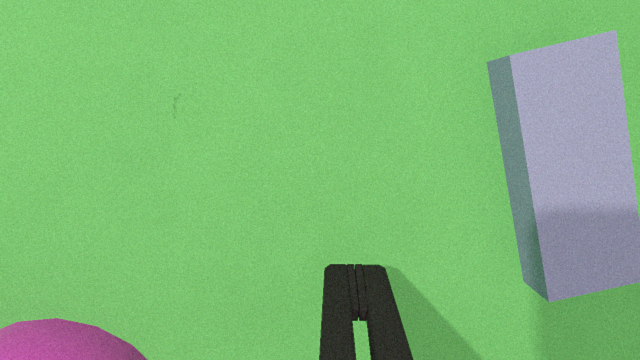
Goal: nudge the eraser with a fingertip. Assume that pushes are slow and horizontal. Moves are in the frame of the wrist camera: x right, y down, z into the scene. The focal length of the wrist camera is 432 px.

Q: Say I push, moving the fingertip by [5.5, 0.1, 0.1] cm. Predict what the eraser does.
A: It slides, and turns counterclockwise by about 25° (seen from above).

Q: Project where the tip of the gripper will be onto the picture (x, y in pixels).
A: [573, 273]

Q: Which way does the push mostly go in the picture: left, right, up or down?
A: right

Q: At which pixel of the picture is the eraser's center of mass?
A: [564, 169]

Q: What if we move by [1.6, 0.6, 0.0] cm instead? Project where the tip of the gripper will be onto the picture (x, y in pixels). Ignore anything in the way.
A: [420, 294]

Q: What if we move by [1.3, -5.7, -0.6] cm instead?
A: [413, 34]
